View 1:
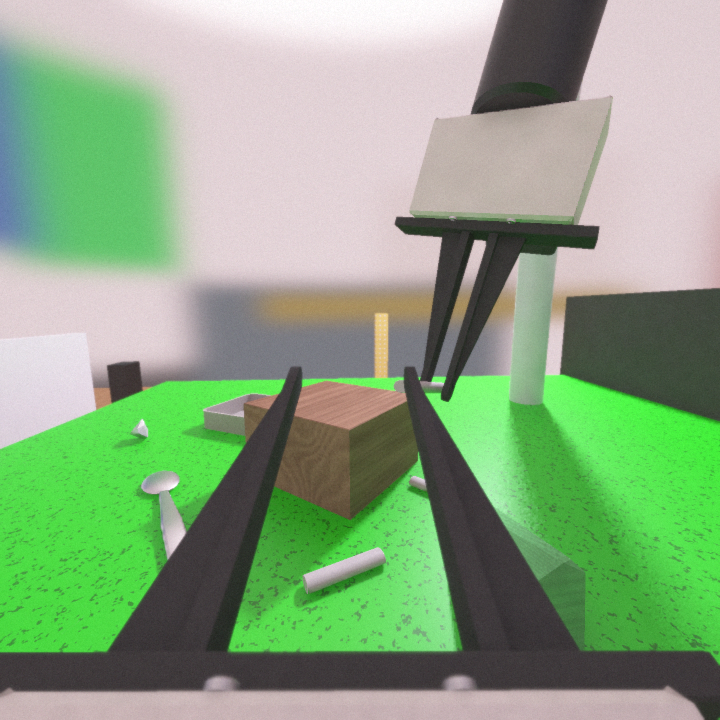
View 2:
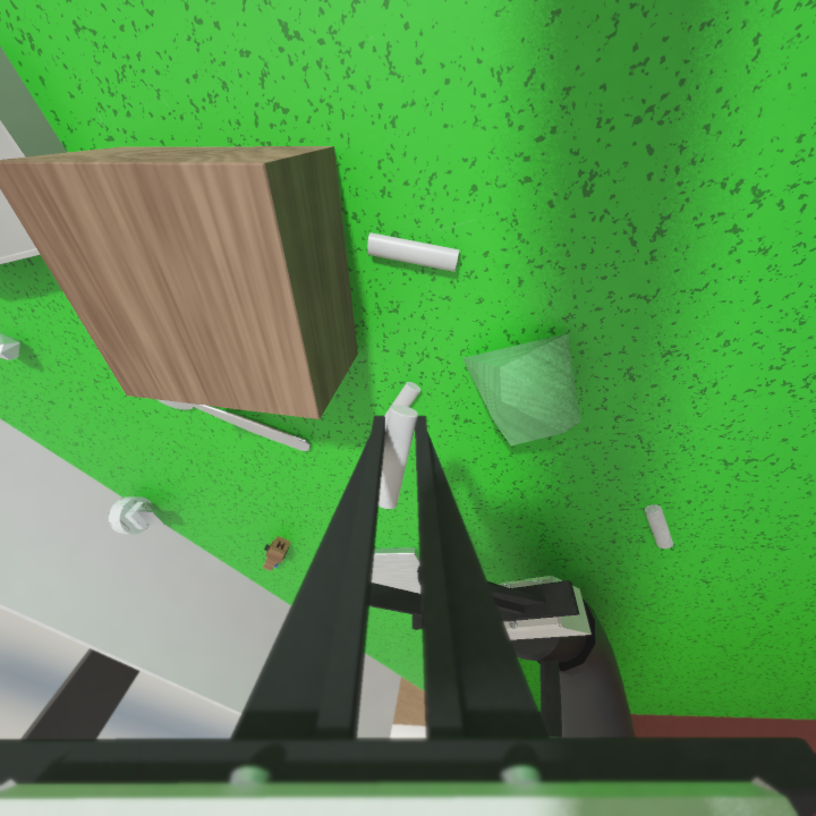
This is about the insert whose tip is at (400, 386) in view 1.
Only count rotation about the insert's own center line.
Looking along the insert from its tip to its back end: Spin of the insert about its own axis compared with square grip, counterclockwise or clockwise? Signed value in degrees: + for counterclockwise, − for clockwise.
16
